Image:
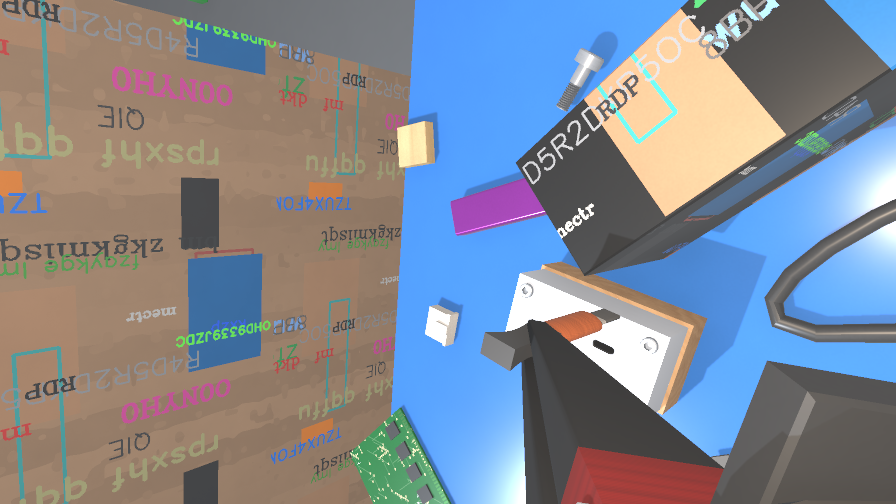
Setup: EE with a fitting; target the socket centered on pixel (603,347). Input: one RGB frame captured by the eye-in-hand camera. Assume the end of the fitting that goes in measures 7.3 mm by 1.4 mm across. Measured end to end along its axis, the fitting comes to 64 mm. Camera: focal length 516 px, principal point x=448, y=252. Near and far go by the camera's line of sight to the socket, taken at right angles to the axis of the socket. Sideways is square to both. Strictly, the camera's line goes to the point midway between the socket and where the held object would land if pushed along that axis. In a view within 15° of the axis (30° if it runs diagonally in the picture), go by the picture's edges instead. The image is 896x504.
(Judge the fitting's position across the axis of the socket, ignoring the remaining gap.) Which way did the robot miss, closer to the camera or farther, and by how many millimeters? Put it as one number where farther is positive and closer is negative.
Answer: -11 mm

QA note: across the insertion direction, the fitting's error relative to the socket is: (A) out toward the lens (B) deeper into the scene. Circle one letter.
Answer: A

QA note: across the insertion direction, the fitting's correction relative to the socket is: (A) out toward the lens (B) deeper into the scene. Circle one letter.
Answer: B

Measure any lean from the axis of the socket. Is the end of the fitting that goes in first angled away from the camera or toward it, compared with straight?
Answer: toward

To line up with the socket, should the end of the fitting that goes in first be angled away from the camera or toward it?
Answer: away

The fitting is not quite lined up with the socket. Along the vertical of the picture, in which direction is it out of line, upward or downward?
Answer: Upward

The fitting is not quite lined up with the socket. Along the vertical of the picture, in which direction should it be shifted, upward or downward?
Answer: Downward
